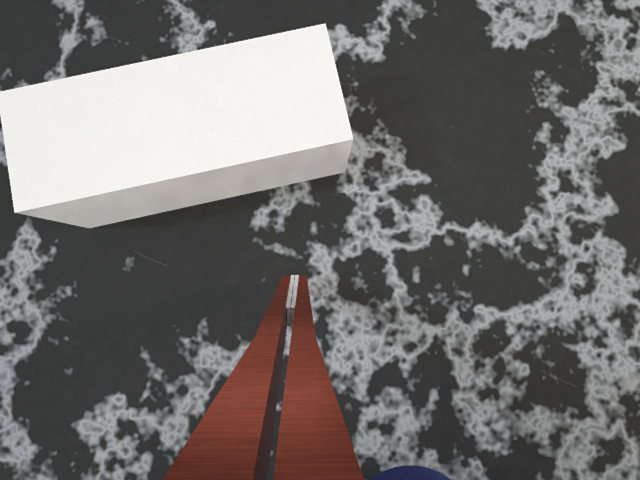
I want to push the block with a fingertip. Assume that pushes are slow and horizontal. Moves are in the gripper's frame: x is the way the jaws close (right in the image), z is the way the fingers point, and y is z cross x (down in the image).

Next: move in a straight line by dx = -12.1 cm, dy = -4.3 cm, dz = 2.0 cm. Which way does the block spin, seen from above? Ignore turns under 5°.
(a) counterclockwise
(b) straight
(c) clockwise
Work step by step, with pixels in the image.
The push goes from (295, 283) to (7, 174).
In the image, it goes mostly left.
The center of mass is at (194, 137). Projected to the push's height, it's at (200, 144).
The push's line passes below the center of mass.
Pushing left, below the center of mass, turns it clockwise.
Answer: c
